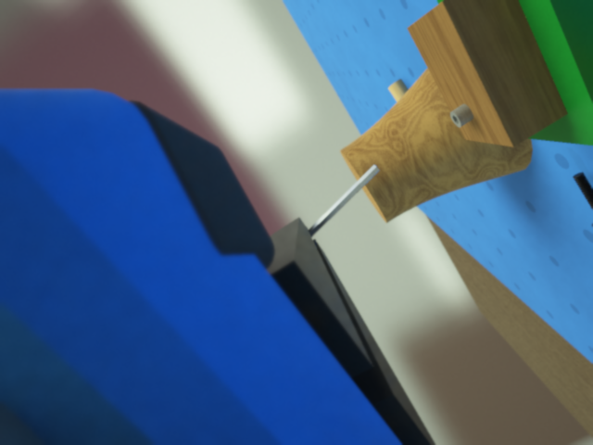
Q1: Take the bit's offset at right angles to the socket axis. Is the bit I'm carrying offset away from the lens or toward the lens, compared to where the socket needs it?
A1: It's offset away from the lens.
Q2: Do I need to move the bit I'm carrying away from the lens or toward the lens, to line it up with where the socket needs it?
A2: I need to move it toward the lens.
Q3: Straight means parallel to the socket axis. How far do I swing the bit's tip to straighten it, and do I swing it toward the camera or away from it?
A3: 3°, away from the camera
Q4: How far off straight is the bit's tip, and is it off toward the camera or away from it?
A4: 3°, toward the camera
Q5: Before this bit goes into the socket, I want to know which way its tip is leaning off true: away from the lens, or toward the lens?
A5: Toward the lens
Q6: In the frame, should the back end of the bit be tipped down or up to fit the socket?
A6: up
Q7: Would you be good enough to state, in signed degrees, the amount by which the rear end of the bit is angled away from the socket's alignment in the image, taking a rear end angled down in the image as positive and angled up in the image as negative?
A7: +12°
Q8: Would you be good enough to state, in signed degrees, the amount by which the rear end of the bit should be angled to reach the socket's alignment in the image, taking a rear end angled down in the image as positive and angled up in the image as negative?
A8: -12°
